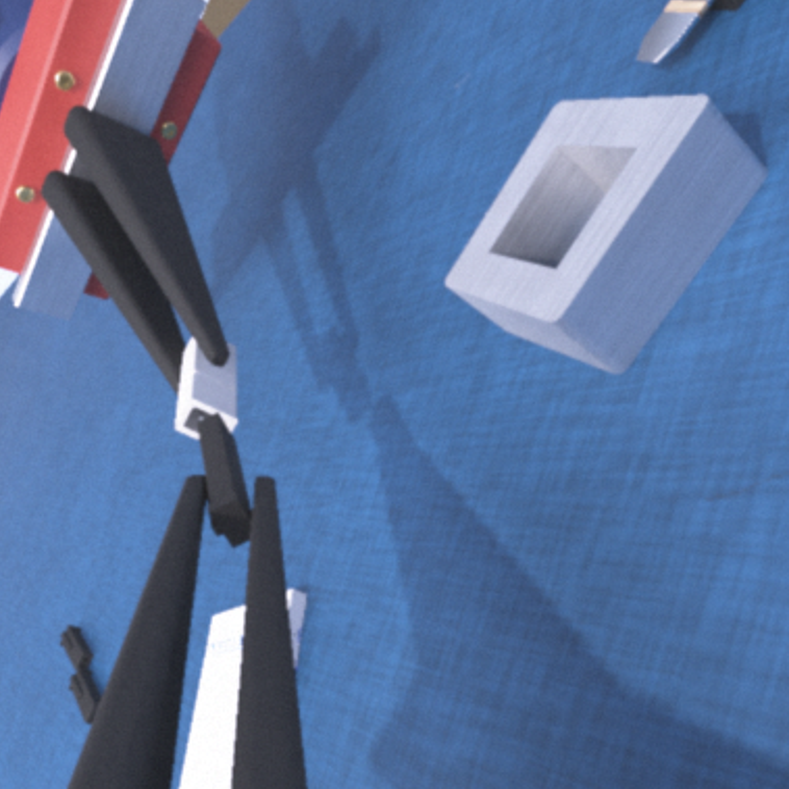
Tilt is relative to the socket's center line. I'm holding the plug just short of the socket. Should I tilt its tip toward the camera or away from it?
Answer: Away from the camera.
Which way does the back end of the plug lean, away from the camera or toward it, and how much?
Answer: Away from the camera, 4.0 degrees.
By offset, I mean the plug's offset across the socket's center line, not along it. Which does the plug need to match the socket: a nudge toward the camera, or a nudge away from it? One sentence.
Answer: It needs a nudge away from the camera.
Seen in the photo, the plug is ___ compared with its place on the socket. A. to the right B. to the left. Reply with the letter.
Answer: A
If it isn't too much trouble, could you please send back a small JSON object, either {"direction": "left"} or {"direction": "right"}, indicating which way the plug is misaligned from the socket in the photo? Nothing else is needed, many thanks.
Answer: {"direction": "right"}
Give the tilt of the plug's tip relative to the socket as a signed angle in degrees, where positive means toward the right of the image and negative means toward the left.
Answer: -7.4°
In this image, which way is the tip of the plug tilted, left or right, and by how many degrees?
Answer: Left, 7.4 degrees
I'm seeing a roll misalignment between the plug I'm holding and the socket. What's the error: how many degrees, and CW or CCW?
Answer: 36.5° CW
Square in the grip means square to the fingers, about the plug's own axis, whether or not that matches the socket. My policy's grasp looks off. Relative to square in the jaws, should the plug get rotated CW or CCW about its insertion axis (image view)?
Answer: CW
